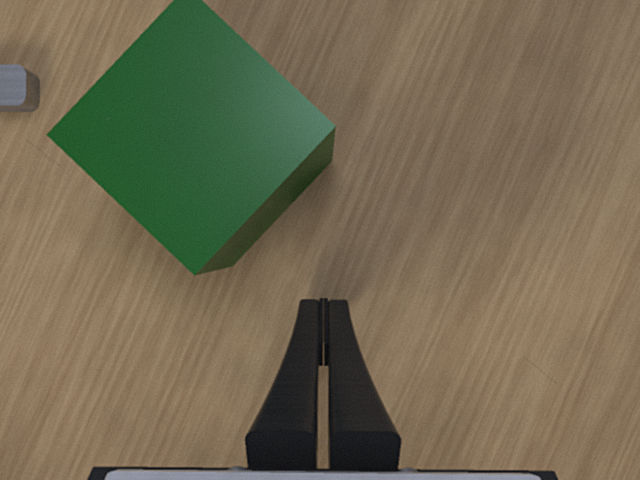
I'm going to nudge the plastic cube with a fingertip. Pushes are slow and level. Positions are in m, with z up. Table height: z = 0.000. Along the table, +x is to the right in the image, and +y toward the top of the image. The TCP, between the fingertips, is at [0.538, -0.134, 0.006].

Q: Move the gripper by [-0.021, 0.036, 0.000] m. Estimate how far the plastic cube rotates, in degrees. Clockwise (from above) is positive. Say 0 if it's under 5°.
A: 0

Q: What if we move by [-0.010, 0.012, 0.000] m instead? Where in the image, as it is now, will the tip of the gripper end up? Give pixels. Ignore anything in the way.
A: [295, 274]

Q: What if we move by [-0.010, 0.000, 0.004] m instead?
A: [294, 310]
